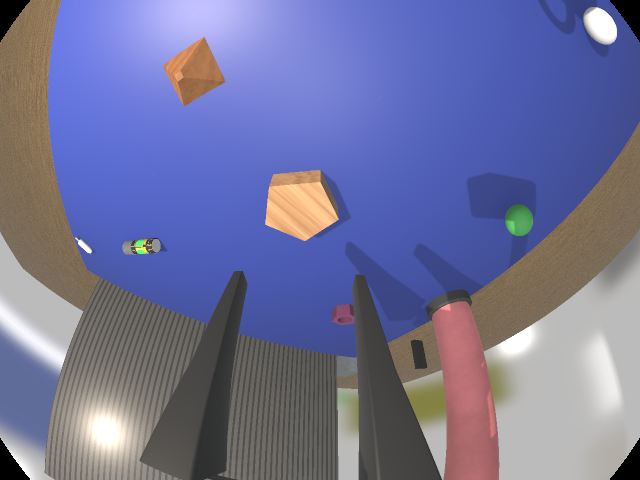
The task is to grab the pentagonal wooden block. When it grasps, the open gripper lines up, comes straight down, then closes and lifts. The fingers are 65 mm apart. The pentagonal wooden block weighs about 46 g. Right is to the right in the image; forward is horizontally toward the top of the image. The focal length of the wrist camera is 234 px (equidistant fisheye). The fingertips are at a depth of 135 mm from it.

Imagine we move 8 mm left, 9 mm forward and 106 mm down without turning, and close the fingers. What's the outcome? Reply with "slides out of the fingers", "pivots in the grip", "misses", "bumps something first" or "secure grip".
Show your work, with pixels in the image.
Open fingertips: (262, 175) and (333, 176)
Their height above the table: 8 mm
Way in: clear.
The fingers overlap it by 15 mm from their tips.
Width at the pads: 49 mm
Once gripped, the pads press on it about 20° from head-on.
Weight: about 46 g
Center of mass: (300, 205), 29 mm horizontally from the middle of where it's gripped
The pads can hold that.
Answer: secure grip

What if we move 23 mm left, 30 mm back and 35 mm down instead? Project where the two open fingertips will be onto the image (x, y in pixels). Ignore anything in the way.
(236, 263) and (316, 266)

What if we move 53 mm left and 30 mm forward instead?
(153, 242) and (254, 245)

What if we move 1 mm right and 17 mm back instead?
(253, 292) and (352, 296)

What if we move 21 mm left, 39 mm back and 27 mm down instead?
(238, 278) and (318, 281)

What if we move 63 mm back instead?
(264, 322) and (344, 325)

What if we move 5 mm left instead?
(236, 277) and (344, 281)

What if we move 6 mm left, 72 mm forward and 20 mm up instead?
(173, 199) and (365, 199)

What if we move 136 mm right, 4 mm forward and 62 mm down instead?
(432, 211) and (489, 216)
